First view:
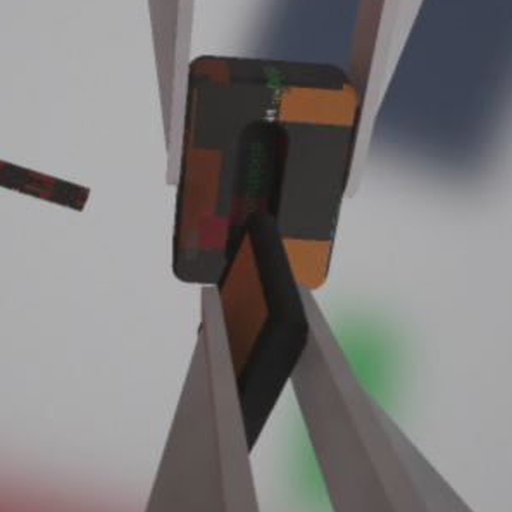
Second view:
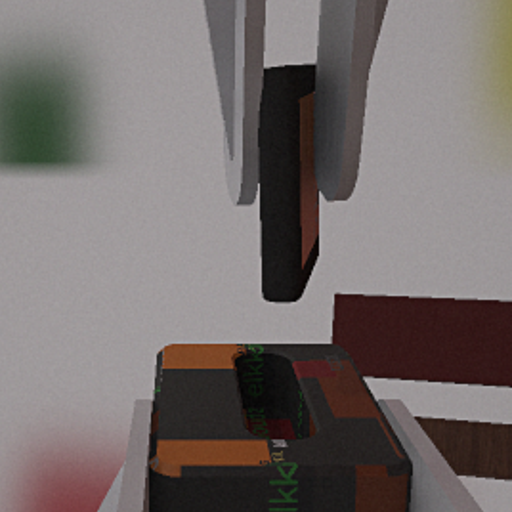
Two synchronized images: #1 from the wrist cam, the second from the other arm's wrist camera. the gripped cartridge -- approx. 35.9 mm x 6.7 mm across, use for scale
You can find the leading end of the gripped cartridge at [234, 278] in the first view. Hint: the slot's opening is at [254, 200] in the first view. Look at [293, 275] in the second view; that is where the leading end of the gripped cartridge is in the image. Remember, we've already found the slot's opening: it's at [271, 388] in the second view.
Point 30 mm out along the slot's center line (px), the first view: [267, 269]
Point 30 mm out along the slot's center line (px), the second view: [275, 225]
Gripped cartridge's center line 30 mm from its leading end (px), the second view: [290, 113]
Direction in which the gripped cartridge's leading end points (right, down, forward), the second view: [0.05, 0.97, 0.23]
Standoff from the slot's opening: 18.3 mm
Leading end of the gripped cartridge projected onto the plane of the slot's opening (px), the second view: [290, 367]
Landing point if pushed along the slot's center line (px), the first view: [230, 236]

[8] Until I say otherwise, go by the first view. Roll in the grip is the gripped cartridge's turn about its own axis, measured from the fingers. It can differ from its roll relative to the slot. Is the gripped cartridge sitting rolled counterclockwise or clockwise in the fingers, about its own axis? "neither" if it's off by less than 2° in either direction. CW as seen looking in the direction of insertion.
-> Clockwise

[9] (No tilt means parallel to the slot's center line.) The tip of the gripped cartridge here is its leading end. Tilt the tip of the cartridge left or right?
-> Right

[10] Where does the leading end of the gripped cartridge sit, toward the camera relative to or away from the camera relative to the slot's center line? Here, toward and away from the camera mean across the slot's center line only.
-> Away

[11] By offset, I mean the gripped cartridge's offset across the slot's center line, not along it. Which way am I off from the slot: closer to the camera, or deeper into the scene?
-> Deeper into the scene.

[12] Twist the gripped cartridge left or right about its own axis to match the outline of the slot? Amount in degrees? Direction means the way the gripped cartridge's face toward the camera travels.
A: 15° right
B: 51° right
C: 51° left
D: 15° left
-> D
